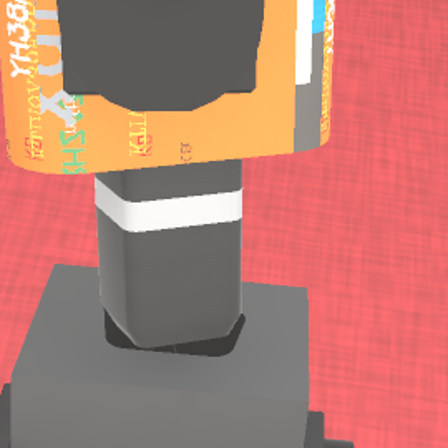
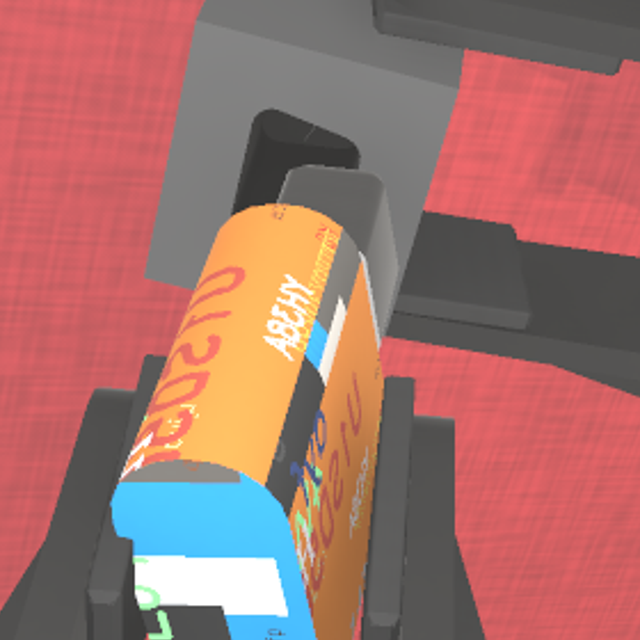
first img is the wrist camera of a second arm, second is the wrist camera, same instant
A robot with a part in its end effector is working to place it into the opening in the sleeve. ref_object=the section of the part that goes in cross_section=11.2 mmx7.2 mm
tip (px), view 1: (176, 326)
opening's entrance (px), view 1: (172, 327)
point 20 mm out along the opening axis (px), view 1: (188, 108)
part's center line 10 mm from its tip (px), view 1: (174, 213)
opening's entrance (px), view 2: (295, 187)
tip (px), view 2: (348, 214)
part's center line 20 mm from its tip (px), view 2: (294, 395)
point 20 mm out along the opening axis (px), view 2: (250, 345)
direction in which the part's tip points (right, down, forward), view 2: [0.12, -0.57, 0.82]
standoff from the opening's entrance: 2.7 mm
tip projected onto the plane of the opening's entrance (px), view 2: (353, 195)
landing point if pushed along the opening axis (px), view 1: (173, 354)
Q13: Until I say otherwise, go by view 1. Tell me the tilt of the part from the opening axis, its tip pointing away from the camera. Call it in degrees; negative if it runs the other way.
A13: -3
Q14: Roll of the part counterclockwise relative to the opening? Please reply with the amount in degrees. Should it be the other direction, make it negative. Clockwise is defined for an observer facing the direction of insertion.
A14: +21
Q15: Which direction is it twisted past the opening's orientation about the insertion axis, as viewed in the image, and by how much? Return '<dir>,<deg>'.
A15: counterclockwise,21
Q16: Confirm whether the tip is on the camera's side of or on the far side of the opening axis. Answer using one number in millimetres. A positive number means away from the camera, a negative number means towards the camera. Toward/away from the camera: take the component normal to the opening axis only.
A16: -4.4
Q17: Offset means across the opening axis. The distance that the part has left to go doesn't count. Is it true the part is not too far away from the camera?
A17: Yes
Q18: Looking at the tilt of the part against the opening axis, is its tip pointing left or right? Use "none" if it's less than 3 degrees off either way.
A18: right
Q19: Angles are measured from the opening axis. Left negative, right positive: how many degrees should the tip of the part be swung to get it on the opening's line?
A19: -5°
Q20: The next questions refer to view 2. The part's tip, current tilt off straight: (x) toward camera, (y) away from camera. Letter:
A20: x
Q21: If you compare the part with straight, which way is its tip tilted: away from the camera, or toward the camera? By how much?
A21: Toward the camera, 5 degrees
